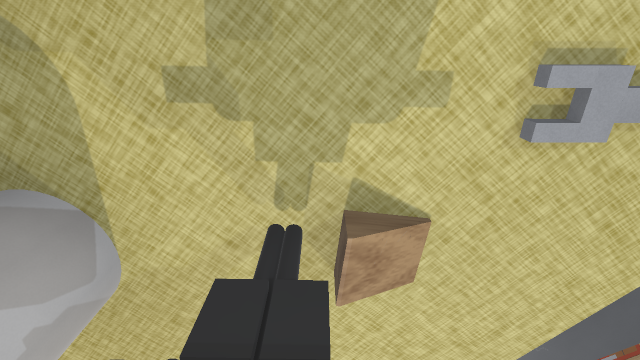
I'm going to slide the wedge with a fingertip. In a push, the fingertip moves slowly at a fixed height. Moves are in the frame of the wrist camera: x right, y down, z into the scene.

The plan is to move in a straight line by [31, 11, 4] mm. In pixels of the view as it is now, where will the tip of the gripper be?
[351, 252]

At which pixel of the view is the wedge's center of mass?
[371, 255]

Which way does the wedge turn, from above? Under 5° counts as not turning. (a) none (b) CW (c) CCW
a
